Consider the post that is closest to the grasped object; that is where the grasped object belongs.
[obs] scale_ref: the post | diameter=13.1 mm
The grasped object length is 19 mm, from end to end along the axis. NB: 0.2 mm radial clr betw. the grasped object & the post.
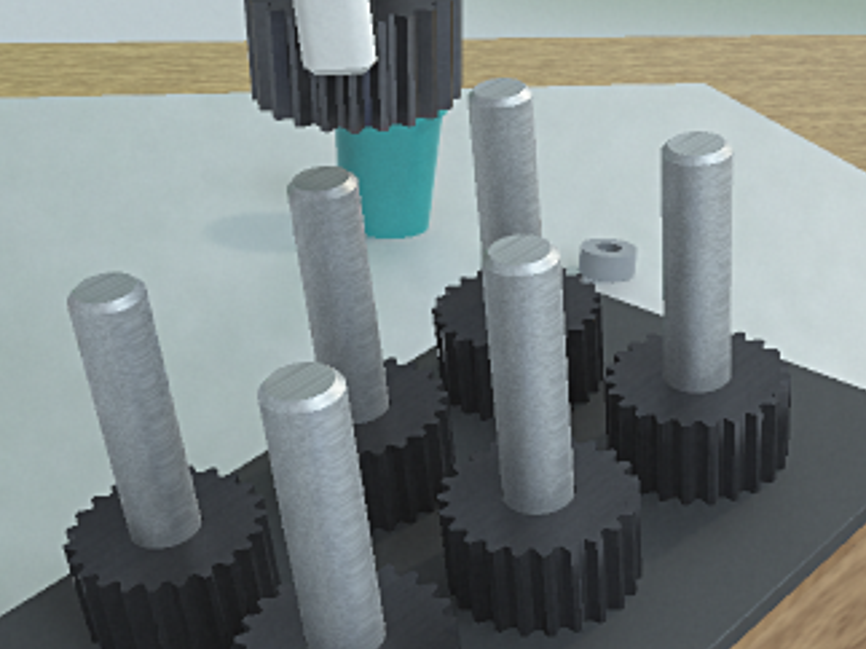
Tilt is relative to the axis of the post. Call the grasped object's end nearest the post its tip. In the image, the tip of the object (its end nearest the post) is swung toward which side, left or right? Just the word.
left
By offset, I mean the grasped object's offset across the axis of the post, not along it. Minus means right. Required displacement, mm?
8.7 mm
